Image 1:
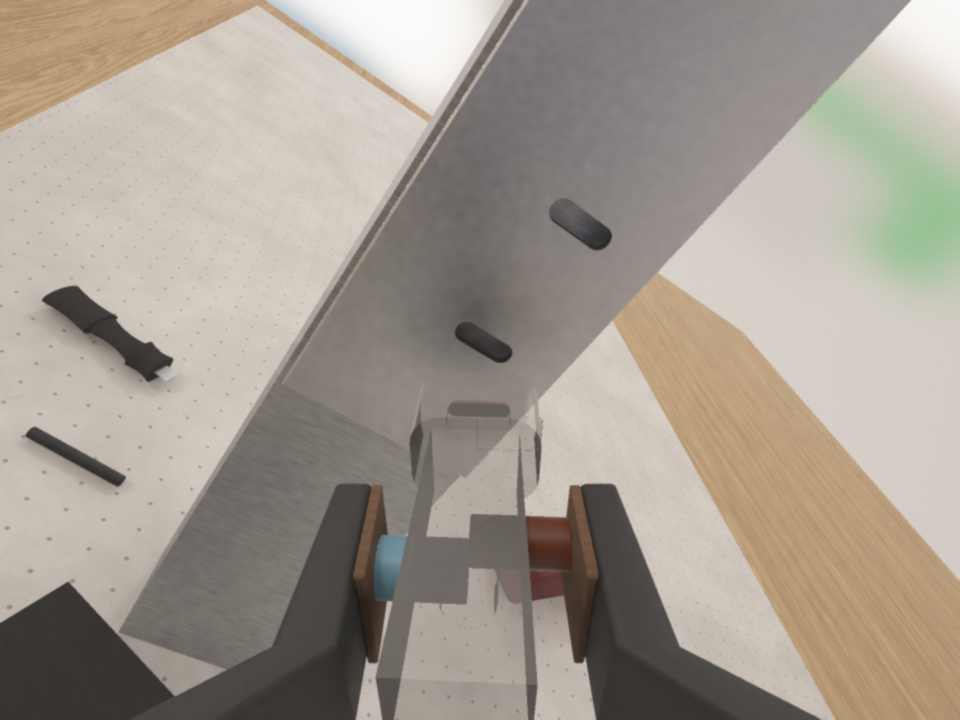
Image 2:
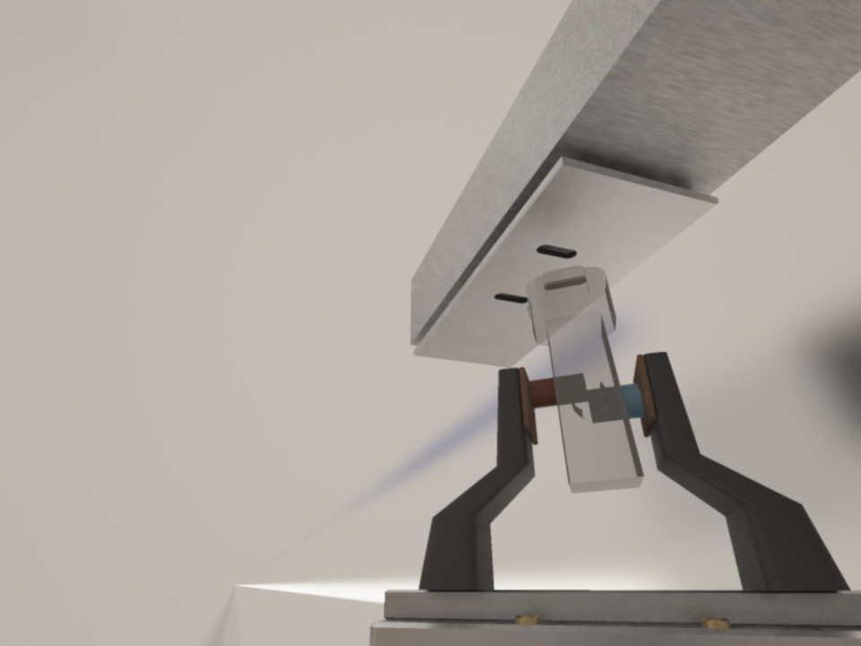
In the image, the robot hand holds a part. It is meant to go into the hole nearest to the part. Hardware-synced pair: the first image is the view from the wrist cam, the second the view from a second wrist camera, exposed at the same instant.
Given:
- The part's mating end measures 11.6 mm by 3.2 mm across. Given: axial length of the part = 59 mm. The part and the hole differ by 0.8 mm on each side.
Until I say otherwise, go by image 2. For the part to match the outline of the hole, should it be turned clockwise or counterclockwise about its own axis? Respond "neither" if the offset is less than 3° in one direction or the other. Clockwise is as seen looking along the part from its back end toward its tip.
Clockwise
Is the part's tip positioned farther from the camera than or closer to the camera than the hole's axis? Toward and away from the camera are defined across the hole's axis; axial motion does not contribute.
Closer
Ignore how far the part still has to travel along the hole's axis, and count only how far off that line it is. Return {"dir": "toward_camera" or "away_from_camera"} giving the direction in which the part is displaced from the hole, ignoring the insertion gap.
{"dir": "toward_camera"}
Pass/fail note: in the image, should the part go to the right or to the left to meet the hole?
To the left
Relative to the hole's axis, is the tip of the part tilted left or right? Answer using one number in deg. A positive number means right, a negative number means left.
-2.6
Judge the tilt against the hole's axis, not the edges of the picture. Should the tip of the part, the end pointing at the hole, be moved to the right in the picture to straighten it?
Yes
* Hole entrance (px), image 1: x=483, y=343
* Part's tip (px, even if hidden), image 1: x=479, y=396
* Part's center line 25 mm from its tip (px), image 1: x=473, y=489
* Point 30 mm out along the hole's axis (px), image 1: x=486, y=439
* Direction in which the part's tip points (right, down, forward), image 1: [0.05, -0.52, 0.85]
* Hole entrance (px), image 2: x=556, y=251
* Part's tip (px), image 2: x=562, y=271
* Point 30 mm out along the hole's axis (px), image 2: x=569, y=341
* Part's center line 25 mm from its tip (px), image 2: x=578, y=351
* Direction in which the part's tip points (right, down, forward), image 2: [-0.05, -0.88, 0.47]
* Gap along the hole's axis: 10.5 mm
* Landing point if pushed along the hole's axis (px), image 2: x=558, y=240
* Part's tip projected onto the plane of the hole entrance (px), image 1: x=479, y=366
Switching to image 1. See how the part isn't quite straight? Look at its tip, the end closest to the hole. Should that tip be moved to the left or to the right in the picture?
Left
